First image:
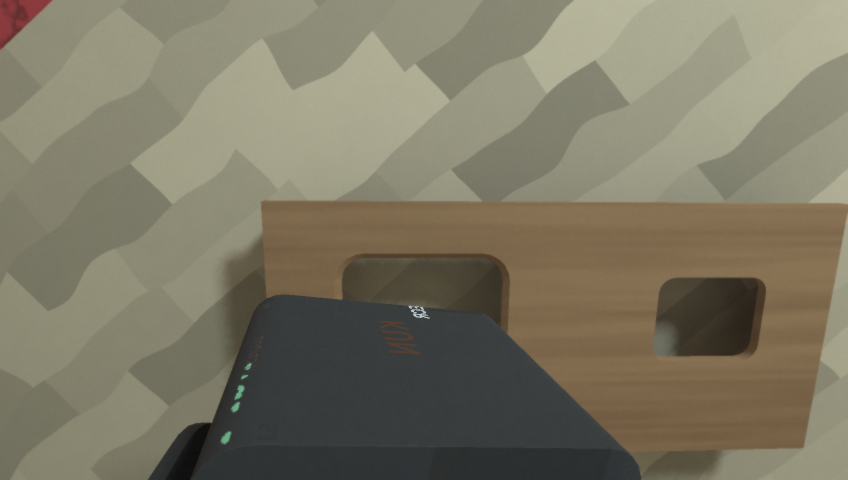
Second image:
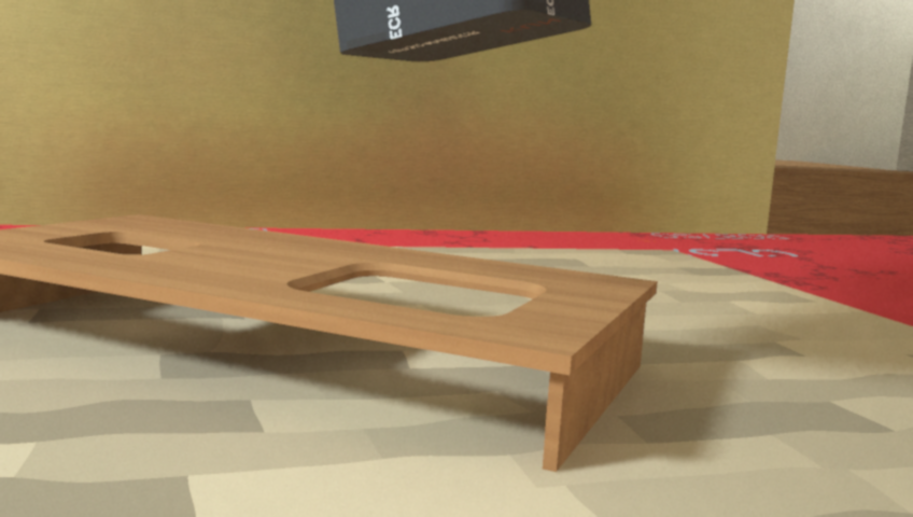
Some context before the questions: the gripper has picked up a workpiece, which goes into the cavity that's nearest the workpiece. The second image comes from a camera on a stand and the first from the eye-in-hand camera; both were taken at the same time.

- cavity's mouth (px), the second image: (420, 285)
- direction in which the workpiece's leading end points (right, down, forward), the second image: [0.11, 0.99, 0.09]
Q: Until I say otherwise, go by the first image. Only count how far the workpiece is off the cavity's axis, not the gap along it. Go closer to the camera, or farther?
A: Farther.
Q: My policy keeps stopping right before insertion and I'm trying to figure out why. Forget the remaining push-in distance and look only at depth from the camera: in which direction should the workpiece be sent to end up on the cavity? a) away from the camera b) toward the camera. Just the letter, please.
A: a
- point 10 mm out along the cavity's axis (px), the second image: (422, 248)
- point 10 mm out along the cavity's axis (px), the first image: (423, 333)
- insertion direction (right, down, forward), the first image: [-0.05, -0.19, 0.98]
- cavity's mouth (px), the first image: (422, 322)
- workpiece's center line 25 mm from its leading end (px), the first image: (390, 476)
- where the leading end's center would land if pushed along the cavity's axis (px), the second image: (451, 298)
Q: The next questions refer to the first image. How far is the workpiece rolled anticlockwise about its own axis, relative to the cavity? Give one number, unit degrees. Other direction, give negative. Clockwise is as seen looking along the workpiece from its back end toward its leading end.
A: -10
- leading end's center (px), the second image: (466, 39)
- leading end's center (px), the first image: (372, 394)
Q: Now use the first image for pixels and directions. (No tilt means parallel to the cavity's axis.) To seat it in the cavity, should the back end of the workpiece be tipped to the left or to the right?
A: left
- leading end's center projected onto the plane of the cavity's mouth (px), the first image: (385, 298)
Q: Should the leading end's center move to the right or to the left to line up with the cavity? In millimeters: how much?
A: right, 12.9 mm
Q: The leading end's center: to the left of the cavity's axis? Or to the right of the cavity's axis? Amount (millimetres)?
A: left, 12.9 mm
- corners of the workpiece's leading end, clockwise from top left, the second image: (329, 53), (520, 7), (599, 26), (427, 63)
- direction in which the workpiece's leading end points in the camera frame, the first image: [-0.23, -0.19, 0.95]
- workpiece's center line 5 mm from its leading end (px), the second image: (464, 18)
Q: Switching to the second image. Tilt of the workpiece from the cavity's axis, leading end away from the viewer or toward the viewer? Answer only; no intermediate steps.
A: toward
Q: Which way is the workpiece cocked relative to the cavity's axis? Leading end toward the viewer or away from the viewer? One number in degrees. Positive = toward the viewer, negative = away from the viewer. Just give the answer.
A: +5
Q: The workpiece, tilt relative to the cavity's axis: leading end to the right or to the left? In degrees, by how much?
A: right, 10°
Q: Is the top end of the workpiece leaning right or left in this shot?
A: Left.
